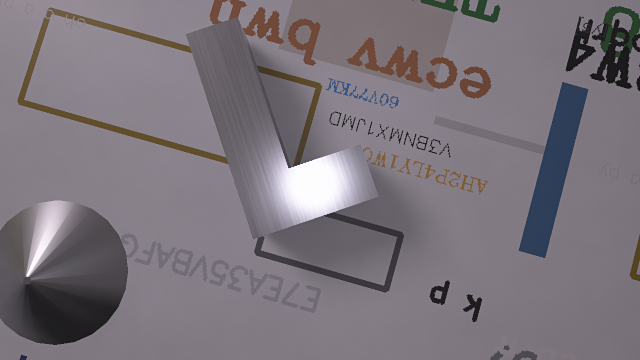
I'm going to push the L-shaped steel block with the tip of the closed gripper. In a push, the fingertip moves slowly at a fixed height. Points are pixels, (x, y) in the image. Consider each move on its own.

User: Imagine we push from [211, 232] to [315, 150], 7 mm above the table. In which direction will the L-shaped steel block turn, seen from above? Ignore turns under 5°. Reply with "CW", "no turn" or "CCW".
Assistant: CCW

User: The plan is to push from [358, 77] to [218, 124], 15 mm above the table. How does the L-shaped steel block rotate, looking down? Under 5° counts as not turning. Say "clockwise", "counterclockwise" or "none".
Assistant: counterclockwise

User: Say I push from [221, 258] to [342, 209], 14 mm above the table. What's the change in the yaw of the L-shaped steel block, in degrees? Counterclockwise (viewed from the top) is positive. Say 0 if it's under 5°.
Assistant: 37

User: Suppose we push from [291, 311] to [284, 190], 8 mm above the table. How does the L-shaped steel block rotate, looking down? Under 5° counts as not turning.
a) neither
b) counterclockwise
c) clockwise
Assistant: a

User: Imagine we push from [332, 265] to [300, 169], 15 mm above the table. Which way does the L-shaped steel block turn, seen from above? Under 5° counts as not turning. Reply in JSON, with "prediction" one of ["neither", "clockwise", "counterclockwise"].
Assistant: {"prediction": "counterclockwise"}

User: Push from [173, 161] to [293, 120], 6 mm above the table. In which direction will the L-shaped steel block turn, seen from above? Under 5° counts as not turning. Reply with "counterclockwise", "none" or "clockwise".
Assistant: clockwise
